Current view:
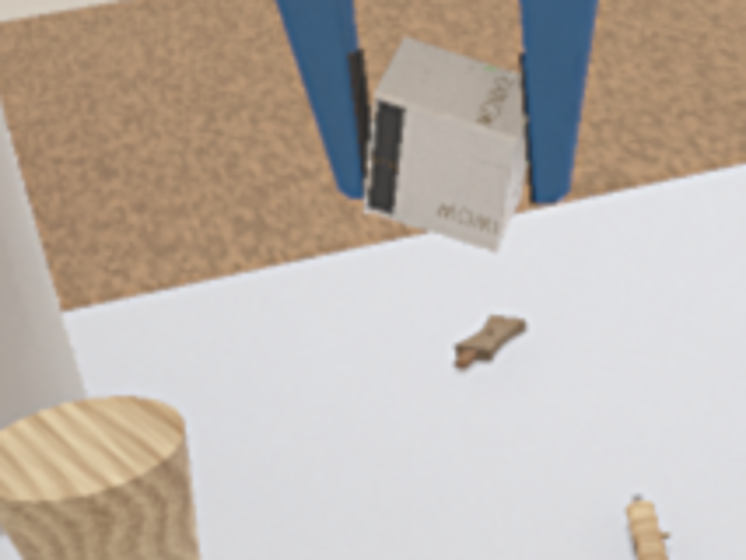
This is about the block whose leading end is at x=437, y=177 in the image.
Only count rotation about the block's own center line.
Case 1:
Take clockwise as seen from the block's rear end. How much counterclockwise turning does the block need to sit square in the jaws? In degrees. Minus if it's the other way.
-21

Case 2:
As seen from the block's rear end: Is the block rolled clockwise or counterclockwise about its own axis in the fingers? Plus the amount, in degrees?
21 deg counterclockwise

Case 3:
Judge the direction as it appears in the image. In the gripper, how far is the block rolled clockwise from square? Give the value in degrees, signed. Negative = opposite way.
21

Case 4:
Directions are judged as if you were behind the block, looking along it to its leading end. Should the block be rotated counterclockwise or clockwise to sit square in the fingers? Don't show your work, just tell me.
clockwise
